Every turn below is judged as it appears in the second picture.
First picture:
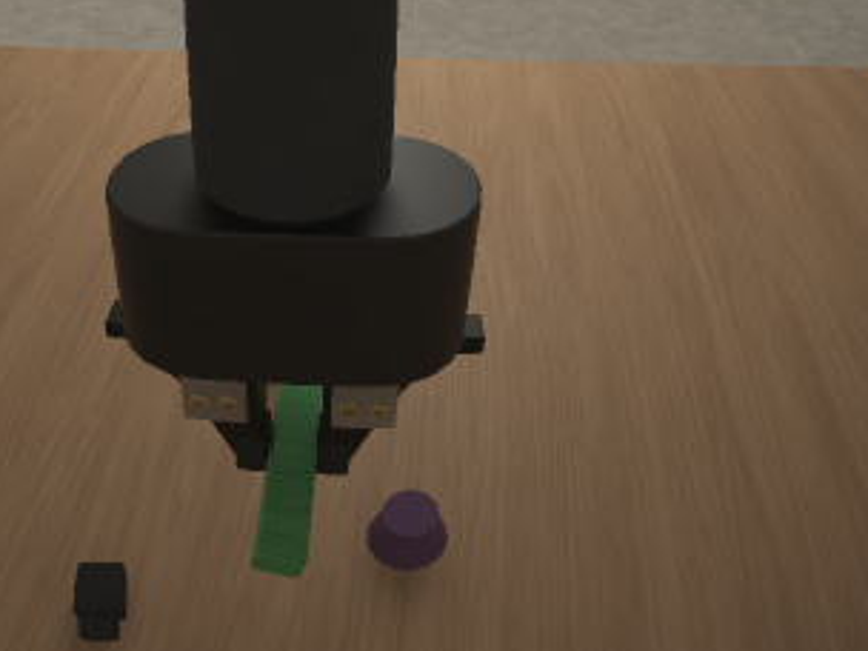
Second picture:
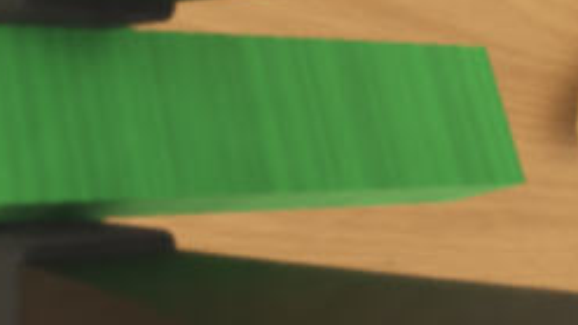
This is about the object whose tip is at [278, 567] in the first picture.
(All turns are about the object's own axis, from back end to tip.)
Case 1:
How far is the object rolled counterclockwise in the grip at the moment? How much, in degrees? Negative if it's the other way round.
17
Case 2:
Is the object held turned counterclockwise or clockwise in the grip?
Counterclockwise
